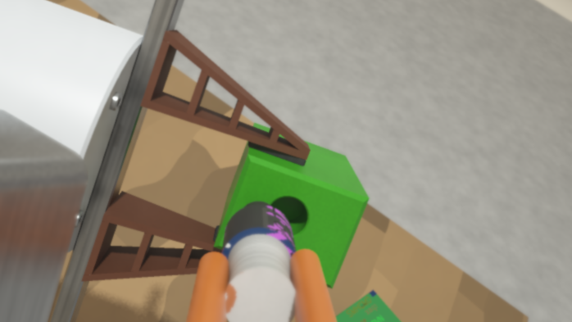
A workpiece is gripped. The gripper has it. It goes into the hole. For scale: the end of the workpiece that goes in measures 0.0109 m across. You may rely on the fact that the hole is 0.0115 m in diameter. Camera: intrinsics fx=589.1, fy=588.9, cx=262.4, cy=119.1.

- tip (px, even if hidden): (258, 219)
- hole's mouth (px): (287, 217)
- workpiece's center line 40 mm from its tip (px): (259, 281)
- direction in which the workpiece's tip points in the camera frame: [-0.02, -0.16, 0.99]
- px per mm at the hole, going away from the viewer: 3.5
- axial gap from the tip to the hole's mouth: 1.2 mm
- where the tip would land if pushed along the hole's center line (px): (258, 217)
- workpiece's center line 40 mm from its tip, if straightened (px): (253, 281)

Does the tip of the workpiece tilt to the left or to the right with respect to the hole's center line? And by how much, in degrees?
left, 2°

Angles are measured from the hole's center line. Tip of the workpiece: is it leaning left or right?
Left.
